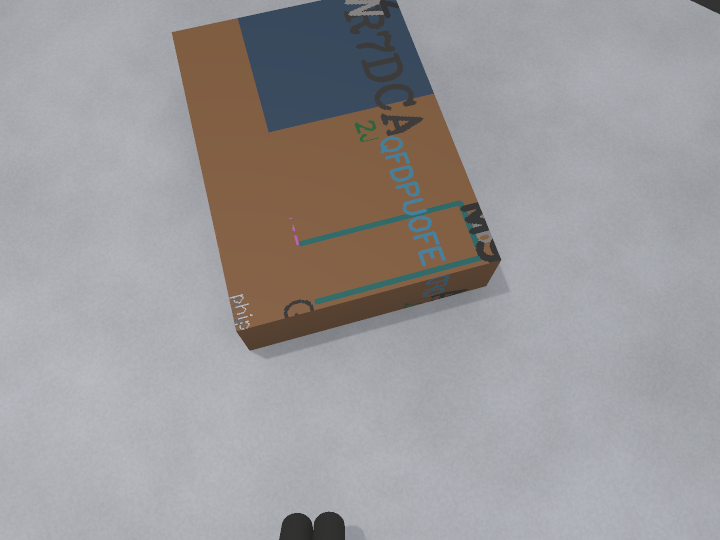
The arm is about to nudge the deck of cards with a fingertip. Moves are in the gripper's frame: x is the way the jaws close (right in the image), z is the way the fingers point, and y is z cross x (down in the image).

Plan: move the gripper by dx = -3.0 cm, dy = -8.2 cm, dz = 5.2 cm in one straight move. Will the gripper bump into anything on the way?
Yes.

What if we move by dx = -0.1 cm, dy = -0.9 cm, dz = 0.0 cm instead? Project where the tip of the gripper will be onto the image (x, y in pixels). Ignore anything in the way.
(306, 489)
